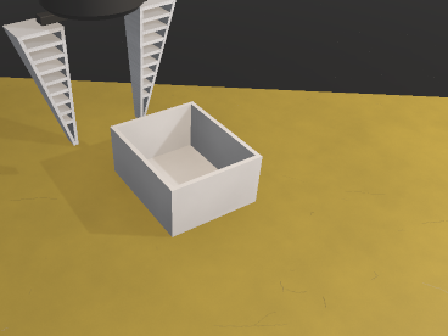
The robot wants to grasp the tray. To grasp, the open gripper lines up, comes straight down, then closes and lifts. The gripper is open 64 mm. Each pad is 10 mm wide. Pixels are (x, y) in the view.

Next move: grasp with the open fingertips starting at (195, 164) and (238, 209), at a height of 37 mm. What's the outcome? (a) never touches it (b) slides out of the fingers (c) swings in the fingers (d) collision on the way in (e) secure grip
e
